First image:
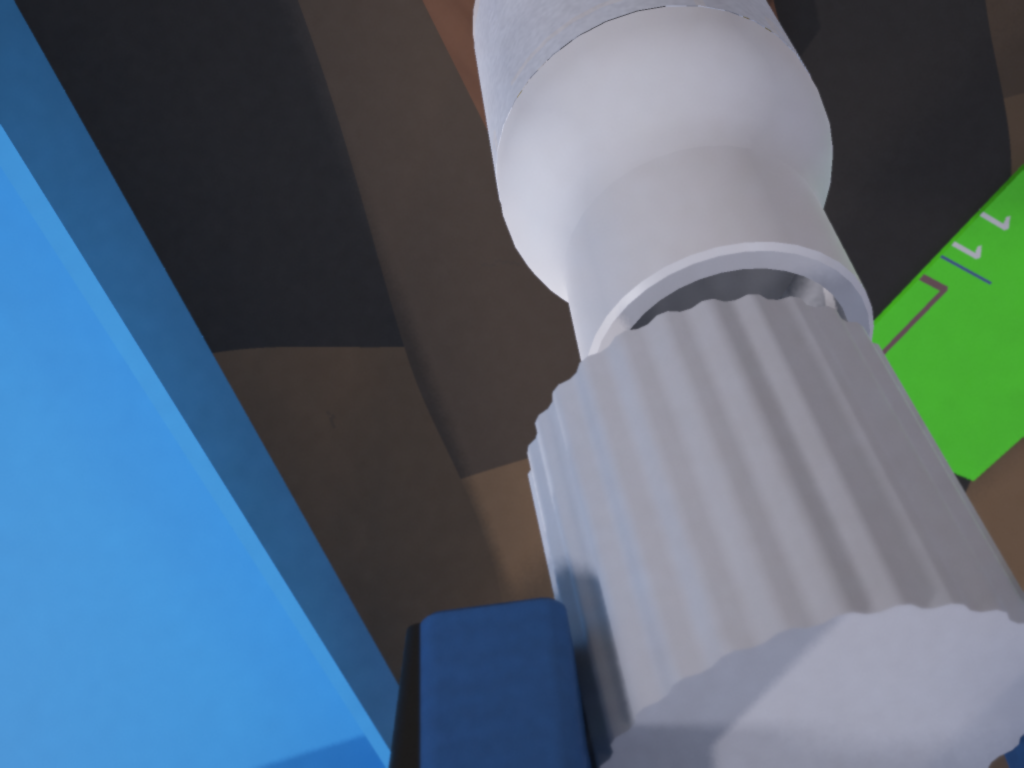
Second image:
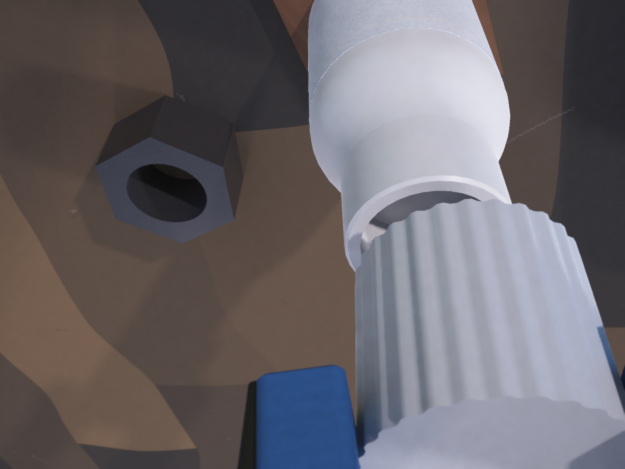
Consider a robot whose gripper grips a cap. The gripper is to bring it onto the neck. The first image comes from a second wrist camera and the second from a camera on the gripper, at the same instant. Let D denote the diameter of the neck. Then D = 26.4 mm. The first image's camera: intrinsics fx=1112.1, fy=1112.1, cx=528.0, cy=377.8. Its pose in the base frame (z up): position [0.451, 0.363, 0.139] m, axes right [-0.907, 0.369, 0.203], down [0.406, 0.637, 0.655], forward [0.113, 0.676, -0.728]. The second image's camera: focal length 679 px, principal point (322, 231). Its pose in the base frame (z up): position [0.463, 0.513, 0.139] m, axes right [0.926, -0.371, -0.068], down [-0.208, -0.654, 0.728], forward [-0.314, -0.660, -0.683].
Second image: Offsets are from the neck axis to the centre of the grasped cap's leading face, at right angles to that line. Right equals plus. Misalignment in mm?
4 mm
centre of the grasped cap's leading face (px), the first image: (710, 439)
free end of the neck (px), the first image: (731, 362)
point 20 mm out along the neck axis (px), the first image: (793, 538)
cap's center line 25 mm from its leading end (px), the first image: (810, 699)
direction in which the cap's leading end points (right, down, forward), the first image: [-0.16, -0.68, 0.71]
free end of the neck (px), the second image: (430, 243)
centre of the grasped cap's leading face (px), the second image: (465, 280)
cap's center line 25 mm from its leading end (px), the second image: (491, 442)
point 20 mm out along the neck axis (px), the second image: (451, 352)
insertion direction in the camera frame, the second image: [-0.02, -0.70, 0.71]
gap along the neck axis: 8 mm
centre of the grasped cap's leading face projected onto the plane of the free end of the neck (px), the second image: (456, 239)
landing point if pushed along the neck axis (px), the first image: (689, 373)
